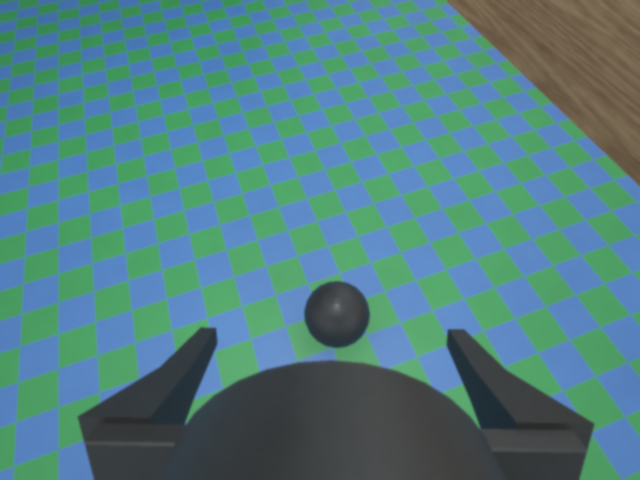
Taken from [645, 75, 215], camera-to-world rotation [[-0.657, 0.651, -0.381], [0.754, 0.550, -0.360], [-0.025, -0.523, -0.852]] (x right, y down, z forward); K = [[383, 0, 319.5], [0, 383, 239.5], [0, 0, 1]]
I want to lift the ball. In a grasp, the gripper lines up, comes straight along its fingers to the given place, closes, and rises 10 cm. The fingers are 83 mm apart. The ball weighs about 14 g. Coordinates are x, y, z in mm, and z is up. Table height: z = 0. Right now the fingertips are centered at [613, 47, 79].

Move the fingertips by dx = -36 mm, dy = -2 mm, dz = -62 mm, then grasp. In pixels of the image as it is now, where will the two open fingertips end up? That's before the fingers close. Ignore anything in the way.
[294, 318] and [449, 319]

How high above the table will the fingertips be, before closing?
17 mm

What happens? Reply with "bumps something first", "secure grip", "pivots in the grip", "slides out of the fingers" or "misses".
secure grip
